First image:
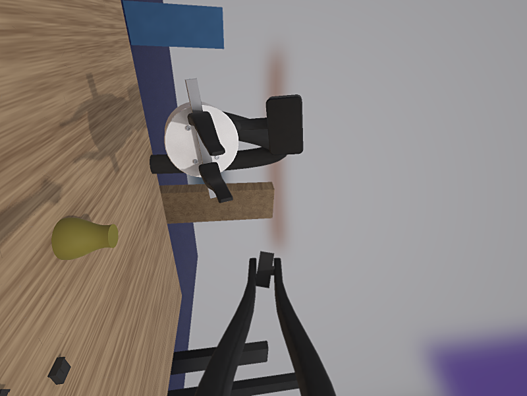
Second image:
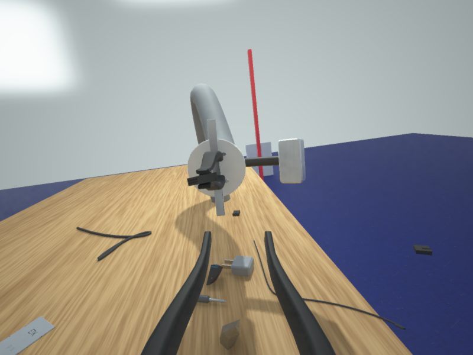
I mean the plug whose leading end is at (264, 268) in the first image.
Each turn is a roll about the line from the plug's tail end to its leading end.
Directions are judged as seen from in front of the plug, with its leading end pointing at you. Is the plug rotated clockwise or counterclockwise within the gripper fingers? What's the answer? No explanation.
counterclockwise

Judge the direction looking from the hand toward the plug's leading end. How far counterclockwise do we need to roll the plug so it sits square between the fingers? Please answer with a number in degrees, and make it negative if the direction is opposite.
9

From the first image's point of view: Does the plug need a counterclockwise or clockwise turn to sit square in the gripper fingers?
counterclockwise
